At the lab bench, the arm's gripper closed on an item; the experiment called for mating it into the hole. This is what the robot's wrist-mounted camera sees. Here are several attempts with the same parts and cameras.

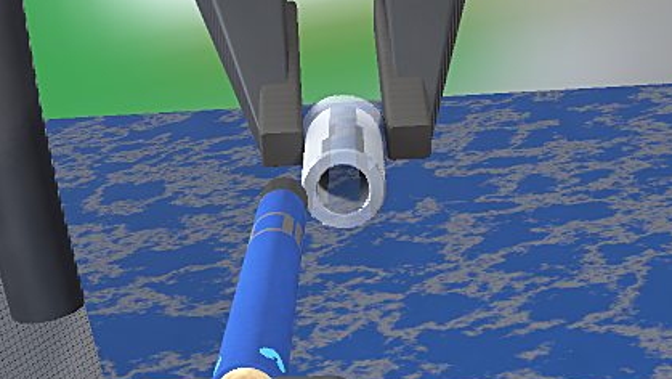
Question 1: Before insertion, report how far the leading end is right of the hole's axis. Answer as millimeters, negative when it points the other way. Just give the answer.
-9.6
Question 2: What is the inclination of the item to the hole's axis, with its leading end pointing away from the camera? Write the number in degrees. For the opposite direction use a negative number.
6
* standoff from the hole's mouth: 2.3 mm

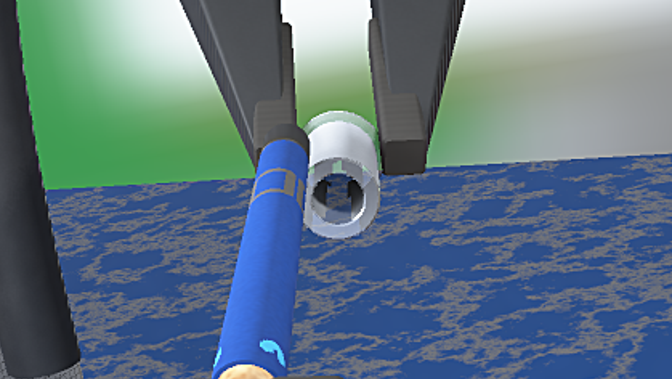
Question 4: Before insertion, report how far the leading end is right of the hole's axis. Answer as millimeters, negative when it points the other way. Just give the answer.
-9.0
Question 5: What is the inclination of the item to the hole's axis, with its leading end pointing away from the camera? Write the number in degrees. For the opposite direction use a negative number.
-2
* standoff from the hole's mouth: 0.7 mm

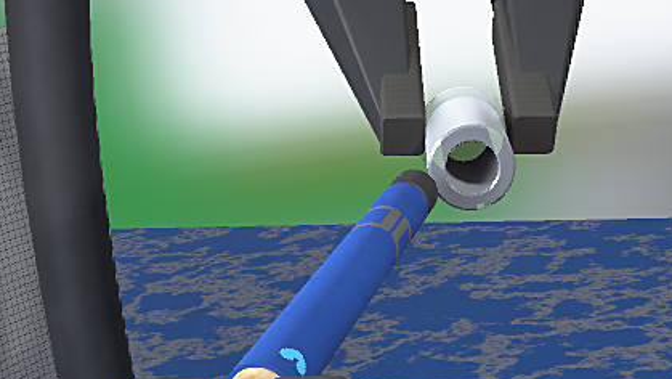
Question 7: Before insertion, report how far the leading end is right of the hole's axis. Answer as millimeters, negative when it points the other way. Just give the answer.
-9.0
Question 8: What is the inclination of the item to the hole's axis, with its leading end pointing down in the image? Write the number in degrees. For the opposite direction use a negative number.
0
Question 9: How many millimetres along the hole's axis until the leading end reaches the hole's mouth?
Can't tell exactly from nearly end-on: about 0 to 13 mm. A side view would settle it.

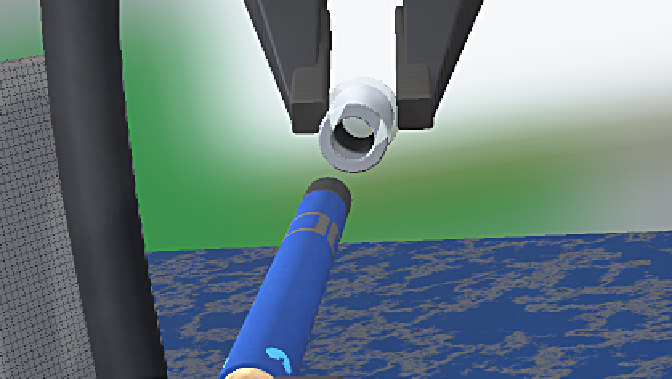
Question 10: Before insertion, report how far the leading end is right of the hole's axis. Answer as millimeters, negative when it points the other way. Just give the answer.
-0.2
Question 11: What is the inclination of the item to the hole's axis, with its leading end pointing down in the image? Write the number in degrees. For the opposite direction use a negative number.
0
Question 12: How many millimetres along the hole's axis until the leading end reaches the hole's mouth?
Can't tell exactly from nearly end-on: about 40 to 68 mm. A side view would settle it.

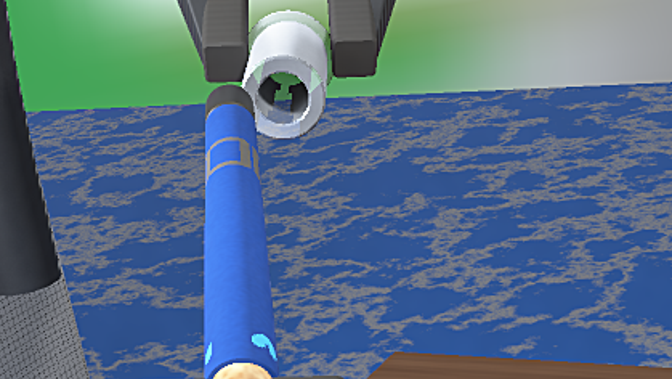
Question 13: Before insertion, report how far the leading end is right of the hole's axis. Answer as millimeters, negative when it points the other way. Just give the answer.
-8.1
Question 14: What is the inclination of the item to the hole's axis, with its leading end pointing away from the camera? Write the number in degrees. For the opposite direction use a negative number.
-2
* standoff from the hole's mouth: 6.9 mm

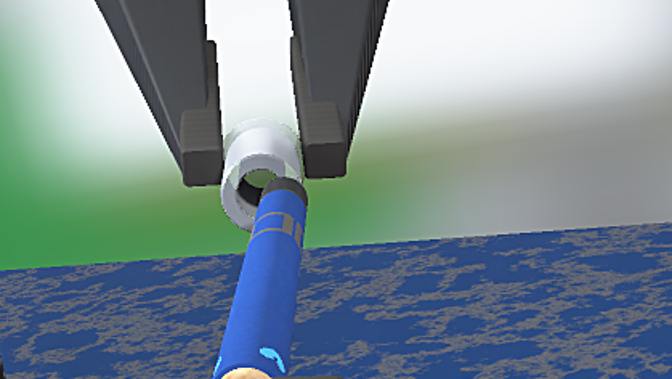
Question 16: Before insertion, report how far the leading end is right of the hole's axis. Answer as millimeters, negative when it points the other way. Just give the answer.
3.9
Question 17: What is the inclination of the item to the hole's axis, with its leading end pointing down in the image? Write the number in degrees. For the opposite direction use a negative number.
0
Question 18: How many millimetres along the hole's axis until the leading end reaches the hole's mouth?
Can't tell exactly from nearly end-on: about 0 to 23 mm. A side view would settle it.

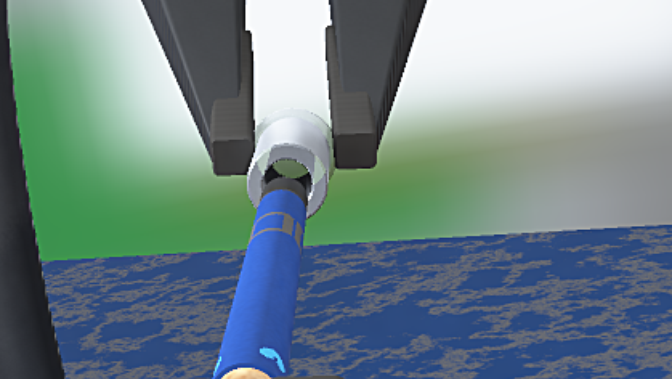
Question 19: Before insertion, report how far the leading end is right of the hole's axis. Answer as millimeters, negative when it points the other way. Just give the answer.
0.0
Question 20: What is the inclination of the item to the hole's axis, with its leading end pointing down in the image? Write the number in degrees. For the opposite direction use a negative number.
0
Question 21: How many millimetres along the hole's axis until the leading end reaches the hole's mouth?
Can't tell exactly from nearly end-on: about 0 to 24 mm. A side view would settle it.

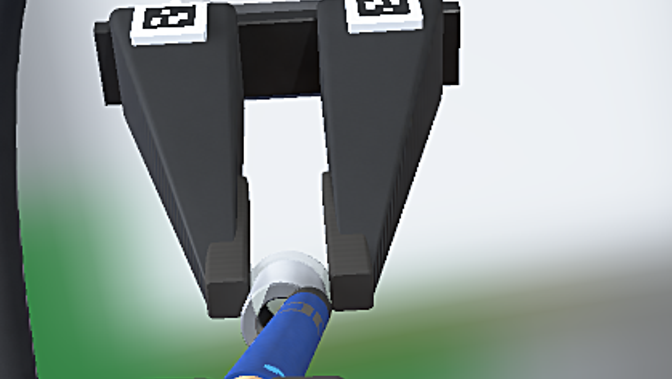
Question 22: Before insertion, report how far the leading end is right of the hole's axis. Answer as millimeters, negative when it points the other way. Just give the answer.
4.6
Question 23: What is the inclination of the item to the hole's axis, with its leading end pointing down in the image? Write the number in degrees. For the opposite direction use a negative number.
4
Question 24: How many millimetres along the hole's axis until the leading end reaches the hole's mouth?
Can't tell exactly from nearly end-on: about 0 to 13 mm. A side view would settle it.
